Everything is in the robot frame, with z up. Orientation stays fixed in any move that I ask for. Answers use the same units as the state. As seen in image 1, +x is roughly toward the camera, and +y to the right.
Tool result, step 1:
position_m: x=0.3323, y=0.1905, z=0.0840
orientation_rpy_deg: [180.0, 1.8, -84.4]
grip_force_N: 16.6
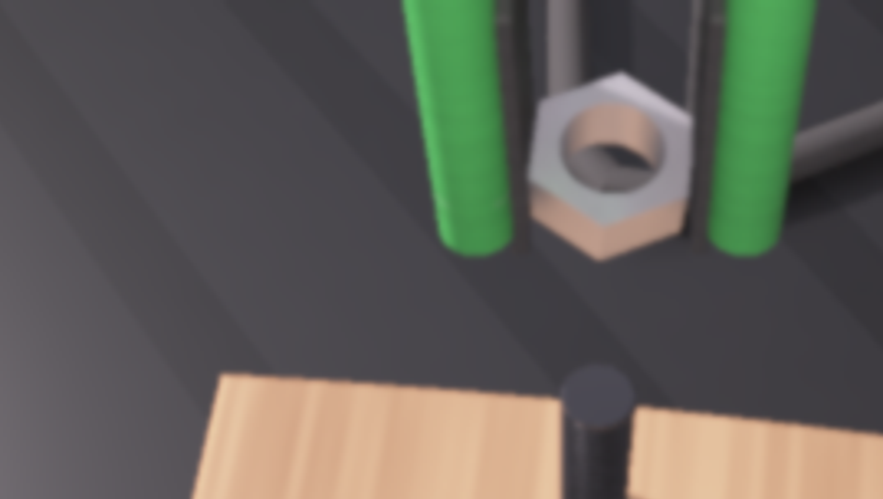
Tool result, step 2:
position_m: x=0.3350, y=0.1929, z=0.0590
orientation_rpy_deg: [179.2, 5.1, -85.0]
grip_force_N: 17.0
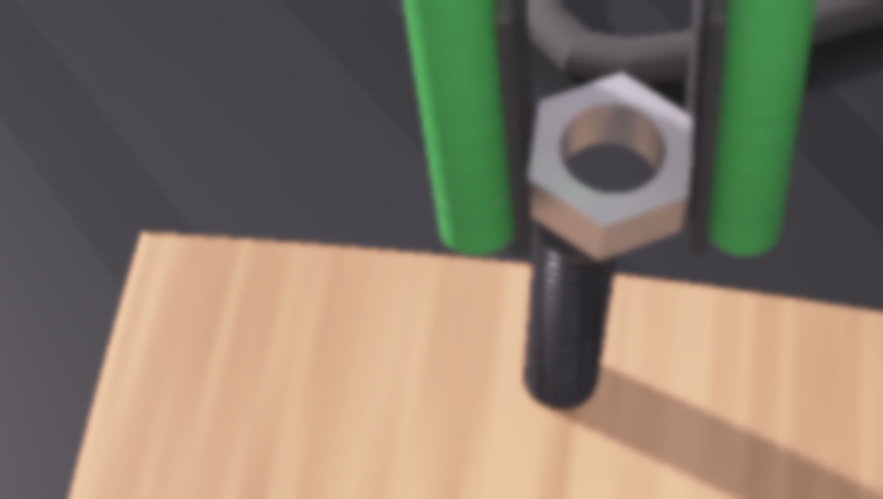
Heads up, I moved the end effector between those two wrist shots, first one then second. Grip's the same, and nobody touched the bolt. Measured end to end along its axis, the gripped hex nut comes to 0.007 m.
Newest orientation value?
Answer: [179.2, 5.1, -85.0]
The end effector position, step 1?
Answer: x=0.3323, y=0.1905, z=0.0840
